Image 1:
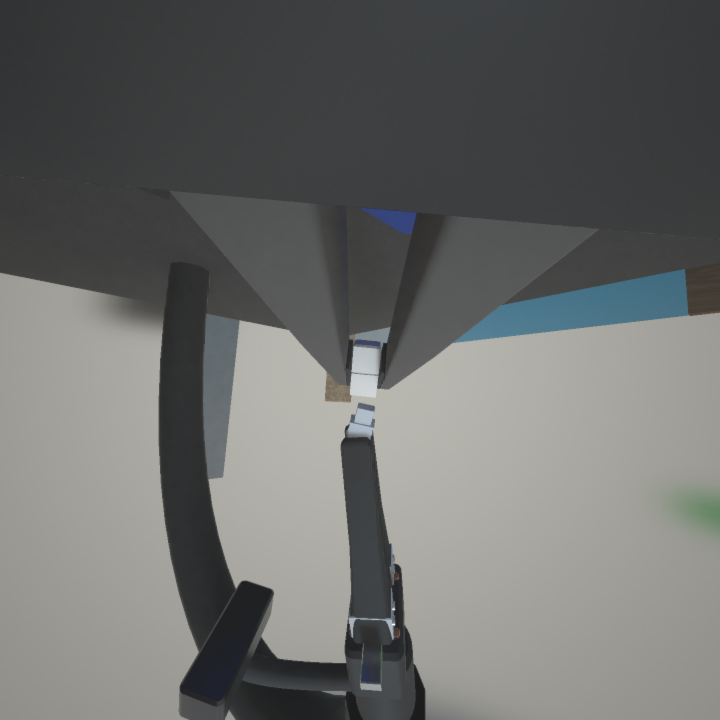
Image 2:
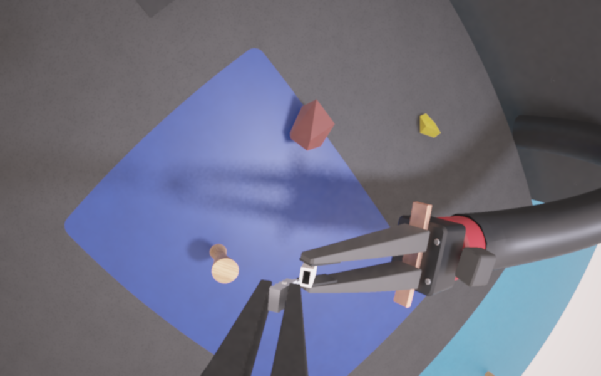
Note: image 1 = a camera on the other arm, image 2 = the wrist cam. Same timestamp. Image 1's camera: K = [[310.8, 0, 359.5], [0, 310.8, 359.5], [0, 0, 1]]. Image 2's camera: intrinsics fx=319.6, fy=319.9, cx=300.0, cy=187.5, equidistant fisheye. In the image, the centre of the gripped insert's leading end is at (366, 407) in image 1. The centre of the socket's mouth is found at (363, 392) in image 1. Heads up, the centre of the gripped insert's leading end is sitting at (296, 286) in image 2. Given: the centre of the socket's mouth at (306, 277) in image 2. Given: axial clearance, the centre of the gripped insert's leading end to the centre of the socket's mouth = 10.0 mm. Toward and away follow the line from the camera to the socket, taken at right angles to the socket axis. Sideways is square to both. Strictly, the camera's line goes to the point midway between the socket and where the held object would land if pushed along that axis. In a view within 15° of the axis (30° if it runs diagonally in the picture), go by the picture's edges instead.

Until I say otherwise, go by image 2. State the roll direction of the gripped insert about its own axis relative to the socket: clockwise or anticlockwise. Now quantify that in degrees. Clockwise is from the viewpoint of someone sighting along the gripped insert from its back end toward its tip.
anticlockwise, 2°
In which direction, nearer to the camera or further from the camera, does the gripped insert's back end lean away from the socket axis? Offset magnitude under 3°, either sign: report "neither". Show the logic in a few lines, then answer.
Tip at (296, 286)
30 mm back along its center line: (274, 299)
If it were straight, that would be at (285, 309)
The difference has a component of 3.5 px nearer to the camera
At about 1.85 px/mm, that's 3.5 / 1.85 = 1.9 mm
Its back end leans asin(1.9 / 30) = 4° that way, so its tip points further from the camera
Answer: nearer
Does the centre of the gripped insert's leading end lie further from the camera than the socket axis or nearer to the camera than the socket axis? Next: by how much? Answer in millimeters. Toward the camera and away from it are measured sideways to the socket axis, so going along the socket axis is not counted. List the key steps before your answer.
Image 2: tip at (296, 286), socket at (306, 277)
Image 1: tip at (366, 407), socket at (363, 392)
Let g be the gap along the axis, d the offset away from image 2's camera, and s the offset to the right in image 2
s ≈ -3.0 mm
In image 2 it looks 6.5 mm out along the axis: 0.37 g + 0.93 d + 0.02 s = 6.5
In image 1 it looks 6.8 mm out along the axis: 0.86 g - 0.12 d + 0.49 s = 6.8
Solving: g = 10.0 mm, d = 3.1 mm
Answer: further, 3.1 mm
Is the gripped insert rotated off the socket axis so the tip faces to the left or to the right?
right
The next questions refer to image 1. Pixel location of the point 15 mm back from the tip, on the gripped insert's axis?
(360, 427)
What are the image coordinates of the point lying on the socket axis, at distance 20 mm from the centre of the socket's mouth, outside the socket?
(359, 428)
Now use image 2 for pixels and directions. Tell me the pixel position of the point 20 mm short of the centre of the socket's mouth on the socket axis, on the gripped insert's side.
(300, 290)
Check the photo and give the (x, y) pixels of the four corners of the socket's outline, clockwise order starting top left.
(303, 270), (311, 271), (308, 285), (301, 283)
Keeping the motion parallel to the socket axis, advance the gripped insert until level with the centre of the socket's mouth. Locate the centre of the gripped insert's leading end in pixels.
(299, 280)
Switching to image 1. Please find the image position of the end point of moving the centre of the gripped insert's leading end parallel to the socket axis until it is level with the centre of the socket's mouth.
(368, 388)
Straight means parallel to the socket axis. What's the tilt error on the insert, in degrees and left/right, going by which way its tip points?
7° right
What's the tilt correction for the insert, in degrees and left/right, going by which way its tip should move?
7° left
